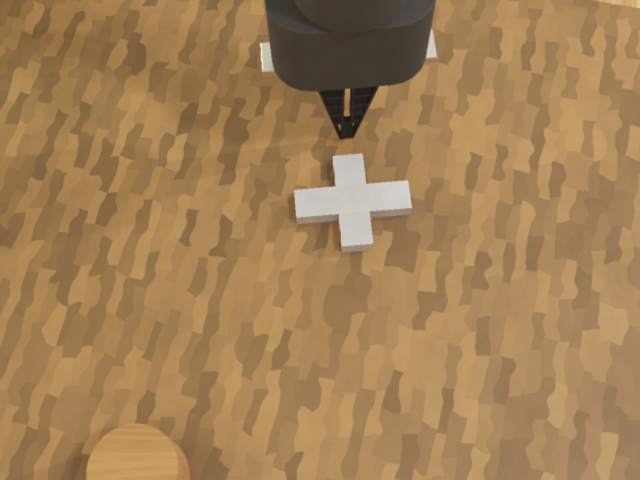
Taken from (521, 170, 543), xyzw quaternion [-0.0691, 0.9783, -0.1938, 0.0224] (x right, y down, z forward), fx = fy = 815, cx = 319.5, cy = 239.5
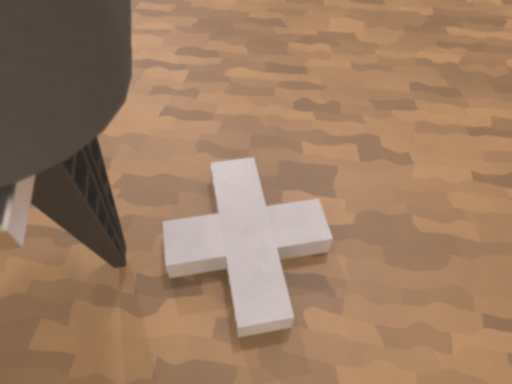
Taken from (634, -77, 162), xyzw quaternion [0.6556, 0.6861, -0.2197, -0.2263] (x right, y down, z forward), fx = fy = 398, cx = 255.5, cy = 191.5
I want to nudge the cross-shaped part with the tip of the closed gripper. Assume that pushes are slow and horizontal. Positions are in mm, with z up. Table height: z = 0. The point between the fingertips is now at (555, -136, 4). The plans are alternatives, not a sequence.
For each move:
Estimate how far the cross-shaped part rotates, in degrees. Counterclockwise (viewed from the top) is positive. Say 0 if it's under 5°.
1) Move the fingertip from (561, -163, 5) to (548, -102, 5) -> 0
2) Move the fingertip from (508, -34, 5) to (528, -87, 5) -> 17
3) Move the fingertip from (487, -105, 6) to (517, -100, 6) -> 7
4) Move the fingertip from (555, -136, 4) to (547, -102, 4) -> 0
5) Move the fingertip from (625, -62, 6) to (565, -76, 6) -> 0
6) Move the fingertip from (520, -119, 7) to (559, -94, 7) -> 38
